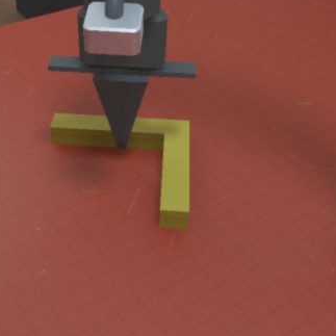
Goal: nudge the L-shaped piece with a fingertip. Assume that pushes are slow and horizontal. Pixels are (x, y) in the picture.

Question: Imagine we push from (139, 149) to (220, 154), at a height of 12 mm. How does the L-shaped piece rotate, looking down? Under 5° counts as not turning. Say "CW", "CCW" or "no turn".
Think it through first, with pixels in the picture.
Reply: In the picture, it goes mostly right.
The center of mass is at (143, 151).
The push's line passes through the center of mass.
Pushing right, through the center of mass, slides it with almost no turn.
Answer: no turn
